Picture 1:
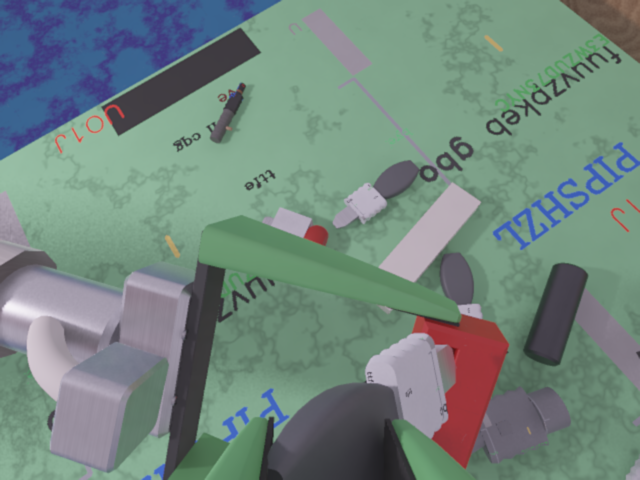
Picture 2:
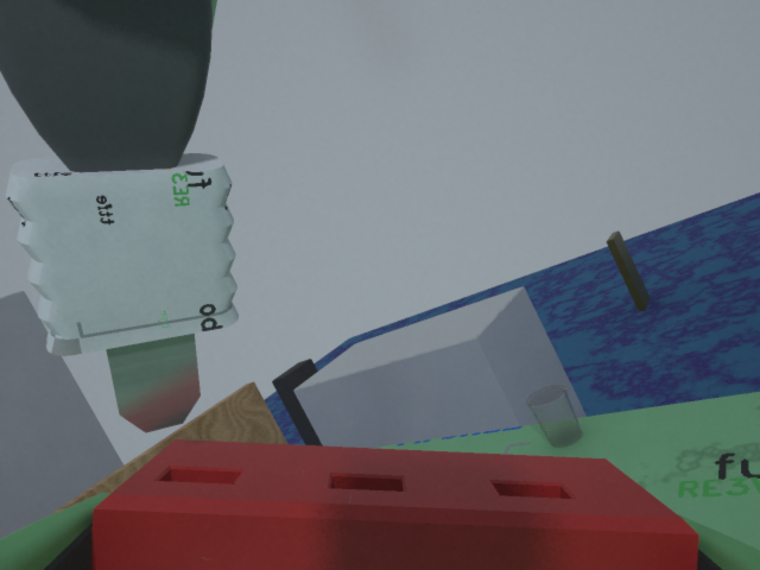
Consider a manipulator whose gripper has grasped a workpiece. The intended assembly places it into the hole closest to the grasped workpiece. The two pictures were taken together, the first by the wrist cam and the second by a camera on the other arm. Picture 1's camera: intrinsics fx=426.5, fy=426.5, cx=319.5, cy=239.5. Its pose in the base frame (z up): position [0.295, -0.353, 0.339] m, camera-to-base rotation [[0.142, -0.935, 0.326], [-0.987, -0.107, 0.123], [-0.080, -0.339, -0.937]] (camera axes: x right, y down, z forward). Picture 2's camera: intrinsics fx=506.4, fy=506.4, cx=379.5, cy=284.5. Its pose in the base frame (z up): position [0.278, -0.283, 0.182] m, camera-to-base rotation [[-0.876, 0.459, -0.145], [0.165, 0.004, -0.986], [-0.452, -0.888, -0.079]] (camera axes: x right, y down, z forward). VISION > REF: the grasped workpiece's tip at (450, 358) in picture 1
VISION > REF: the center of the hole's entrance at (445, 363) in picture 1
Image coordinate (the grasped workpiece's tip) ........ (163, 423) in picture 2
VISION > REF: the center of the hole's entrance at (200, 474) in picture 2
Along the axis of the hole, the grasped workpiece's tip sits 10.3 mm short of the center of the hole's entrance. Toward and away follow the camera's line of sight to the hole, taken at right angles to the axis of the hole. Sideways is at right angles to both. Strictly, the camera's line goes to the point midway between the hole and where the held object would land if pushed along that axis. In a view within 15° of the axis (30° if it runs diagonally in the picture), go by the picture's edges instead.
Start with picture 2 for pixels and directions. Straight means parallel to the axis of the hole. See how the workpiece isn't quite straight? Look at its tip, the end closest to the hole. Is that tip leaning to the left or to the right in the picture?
Right
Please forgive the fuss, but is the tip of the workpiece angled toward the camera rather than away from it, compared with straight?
No
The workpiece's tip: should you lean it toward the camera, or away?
toward
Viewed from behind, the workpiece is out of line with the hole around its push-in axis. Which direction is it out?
Counterclockwise
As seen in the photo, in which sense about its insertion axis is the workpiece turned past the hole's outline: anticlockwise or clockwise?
anticlockwise
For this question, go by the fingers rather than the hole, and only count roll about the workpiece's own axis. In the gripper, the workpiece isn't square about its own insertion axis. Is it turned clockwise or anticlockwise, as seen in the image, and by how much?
anticlockwise, 15.9°
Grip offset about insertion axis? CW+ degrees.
-15.9°
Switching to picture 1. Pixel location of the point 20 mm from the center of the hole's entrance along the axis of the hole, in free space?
(451, 389)
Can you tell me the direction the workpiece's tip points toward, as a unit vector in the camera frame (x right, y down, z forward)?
[0.59, -0.07, 0.80]
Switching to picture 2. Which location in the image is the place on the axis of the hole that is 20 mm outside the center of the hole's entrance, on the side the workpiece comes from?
(205, 373)
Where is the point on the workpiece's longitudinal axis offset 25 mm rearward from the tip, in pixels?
(147, 313)
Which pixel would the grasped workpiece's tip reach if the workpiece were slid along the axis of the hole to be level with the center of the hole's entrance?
(161, 475)
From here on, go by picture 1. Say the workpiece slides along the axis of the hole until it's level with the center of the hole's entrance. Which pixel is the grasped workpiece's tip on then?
(446, 346)
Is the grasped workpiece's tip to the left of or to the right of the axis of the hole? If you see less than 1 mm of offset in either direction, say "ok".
right
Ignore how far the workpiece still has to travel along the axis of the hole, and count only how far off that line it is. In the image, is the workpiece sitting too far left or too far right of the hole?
Right
